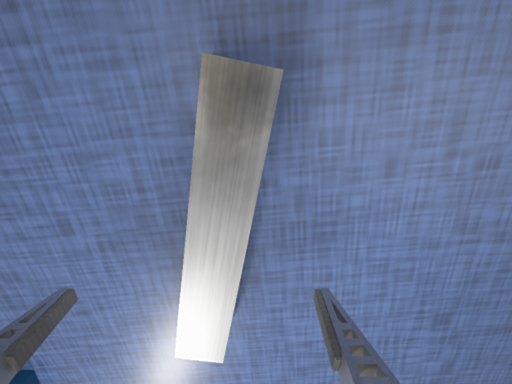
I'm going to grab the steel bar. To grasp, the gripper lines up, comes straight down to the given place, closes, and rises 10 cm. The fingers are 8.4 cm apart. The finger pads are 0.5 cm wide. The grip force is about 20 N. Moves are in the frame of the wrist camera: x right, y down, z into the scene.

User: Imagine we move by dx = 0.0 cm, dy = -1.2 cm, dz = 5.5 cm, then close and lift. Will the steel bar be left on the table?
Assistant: No.

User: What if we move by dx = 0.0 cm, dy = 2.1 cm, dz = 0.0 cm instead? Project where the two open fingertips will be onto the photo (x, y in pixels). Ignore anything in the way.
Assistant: (77, 353) and (313, 353)

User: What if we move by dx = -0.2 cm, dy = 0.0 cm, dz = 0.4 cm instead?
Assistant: (79, 289) and (306, 289)
